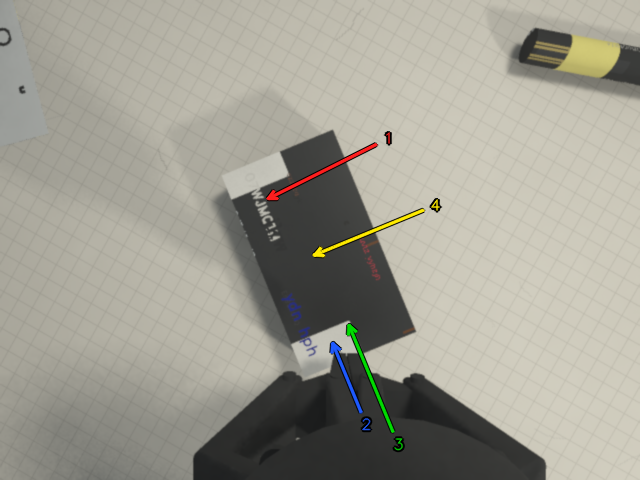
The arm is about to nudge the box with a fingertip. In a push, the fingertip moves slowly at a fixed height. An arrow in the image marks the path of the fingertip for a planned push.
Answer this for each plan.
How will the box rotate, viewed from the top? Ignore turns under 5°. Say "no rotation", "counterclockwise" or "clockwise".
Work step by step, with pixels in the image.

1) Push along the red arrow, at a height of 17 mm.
Center of mass: (319, 252)
Path: (375, 144) to (268, 198)
Looking along the push, its line passes 35 mm right of the center of mass.
Pushing on the right turns it counterclockwise.
Answer: counterclockwise
